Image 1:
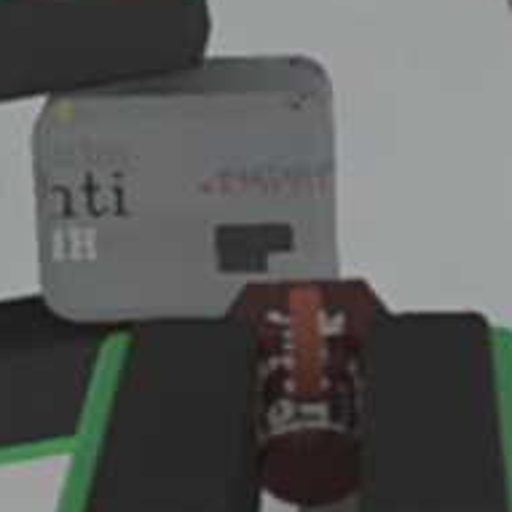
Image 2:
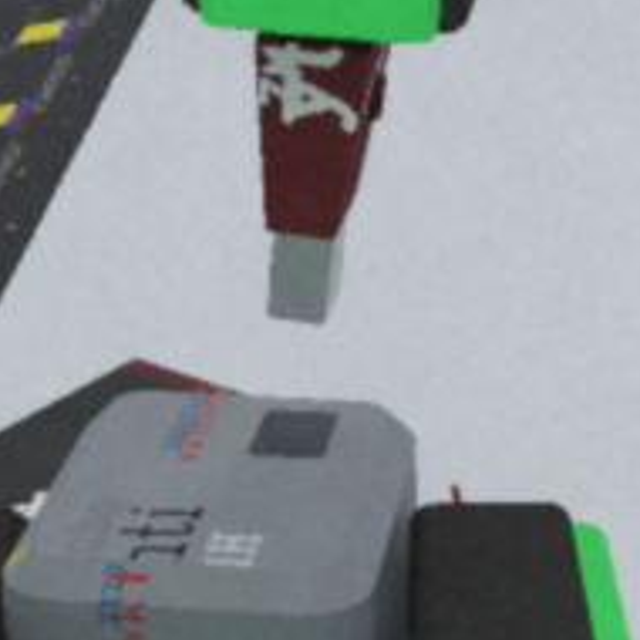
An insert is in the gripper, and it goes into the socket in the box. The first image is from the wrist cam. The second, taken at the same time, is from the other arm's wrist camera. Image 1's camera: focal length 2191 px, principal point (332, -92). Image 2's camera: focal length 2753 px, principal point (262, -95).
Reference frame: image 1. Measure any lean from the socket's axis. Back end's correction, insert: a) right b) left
b

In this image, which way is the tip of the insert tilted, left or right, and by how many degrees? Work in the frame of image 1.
Left, 3 degrees

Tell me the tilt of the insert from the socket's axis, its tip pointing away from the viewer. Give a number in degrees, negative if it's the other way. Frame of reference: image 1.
-6

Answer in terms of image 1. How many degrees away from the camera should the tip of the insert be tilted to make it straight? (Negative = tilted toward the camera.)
6°

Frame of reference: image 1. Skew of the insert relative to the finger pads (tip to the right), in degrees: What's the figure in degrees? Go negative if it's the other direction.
-3

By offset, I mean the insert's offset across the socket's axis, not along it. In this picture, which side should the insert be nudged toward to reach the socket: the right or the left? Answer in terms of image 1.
It should be nudged toward the left.

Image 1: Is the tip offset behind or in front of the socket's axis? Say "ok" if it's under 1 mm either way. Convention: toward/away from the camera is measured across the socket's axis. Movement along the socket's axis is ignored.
ok

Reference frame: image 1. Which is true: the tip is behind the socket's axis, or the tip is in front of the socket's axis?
in front

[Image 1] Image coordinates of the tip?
(304, 270)

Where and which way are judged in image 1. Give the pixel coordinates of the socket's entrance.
(254, 248)

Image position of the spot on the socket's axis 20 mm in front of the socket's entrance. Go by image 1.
(243, 328)

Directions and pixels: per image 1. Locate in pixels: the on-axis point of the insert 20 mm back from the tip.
(308, 381)

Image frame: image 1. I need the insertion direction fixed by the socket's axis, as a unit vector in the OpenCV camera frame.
[0.01, -0.18, 0.98]

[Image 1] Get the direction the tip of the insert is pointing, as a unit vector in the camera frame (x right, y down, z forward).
[-0.03, -0.28, 0.96]

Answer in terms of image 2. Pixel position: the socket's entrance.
(294, 433)

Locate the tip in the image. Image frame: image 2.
(303, 305)

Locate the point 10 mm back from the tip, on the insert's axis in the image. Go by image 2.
(317, 154)

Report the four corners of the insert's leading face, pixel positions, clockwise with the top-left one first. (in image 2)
(281, 285), (340, 294), (325, 327), (264, 317)

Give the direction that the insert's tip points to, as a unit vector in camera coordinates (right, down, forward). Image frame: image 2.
[-0.09, 0.98, 0.20]

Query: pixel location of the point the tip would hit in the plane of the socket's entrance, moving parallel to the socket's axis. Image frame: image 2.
(305, 403)

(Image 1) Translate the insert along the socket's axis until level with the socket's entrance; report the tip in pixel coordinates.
(306, 246)
